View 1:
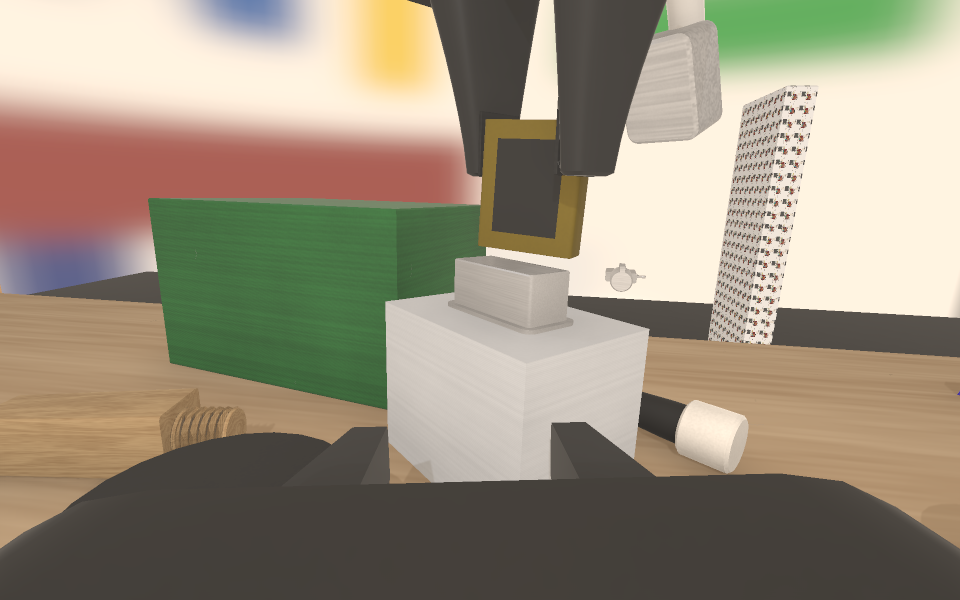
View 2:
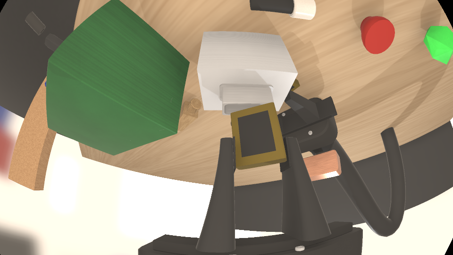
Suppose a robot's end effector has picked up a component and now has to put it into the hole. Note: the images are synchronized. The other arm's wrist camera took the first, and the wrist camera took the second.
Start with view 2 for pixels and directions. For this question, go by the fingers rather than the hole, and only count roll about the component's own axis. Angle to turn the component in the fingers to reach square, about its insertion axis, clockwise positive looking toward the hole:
+24°

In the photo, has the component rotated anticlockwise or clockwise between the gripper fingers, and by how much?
It has rotated 24° anticlockwise between the fingers.

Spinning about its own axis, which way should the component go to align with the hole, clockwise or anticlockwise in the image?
It should go clockwise.

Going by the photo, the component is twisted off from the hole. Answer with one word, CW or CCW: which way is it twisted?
CCW

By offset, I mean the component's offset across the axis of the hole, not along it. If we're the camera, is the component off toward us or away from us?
toward us

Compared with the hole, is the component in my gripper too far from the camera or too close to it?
It's too close to the camera.

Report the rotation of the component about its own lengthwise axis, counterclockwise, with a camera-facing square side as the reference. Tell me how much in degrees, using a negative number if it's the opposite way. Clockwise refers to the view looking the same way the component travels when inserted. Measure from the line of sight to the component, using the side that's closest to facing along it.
9

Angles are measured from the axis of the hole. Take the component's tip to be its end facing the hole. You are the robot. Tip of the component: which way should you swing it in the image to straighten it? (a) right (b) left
a

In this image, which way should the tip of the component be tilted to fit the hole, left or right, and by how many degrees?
Right, 3 degrees
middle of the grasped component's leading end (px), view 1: (527, 250)
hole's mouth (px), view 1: (508, 264)
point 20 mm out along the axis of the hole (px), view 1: (511, 195)
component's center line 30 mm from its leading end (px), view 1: (536, 144)
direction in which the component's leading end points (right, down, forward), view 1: [-0.06, 0.96, 0.27]
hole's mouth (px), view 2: (247, 109)
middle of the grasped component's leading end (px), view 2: (253, 111)
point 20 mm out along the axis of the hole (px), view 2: (249, 135)
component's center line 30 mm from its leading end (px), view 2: (260, 154)
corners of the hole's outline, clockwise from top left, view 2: (224, 104), (272, 105), (267, 114), (224, 114)
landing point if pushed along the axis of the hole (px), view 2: (252, 105)
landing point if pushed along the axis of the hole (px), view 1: (526, 264)
